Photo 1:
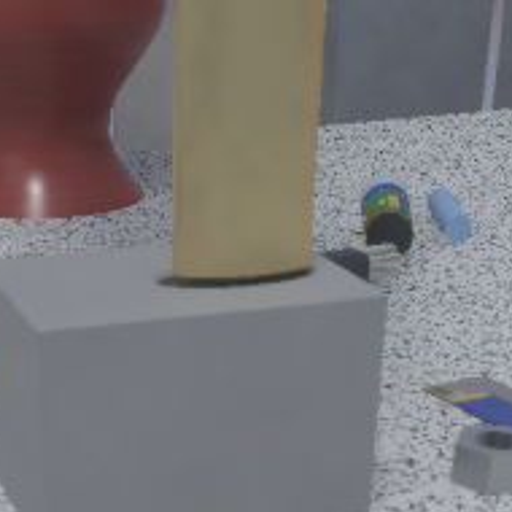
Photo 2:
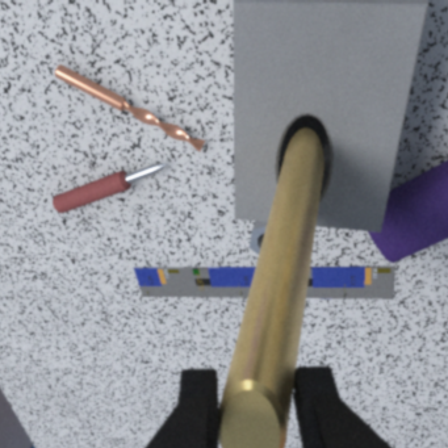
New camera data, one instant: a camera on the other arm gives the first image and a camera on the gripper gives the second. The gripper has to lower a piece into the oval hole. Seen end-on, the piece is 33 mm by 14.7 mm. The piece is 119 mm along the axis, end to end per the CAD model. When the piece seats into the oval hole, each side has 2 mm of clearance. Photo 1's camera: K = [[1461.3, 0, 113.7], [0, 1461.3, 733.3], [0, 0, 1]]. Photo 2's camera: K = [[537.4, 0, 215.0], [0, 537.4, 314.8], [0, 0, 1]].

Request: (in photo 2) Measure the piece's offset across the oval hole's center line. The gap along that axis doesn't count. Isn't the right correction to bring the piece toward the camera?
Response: Yes
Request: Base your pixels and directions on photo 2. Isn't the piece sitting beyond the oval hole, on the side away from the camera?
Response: Yes
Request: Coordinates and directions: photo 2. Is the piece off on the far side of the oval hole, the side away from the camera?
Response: Yes
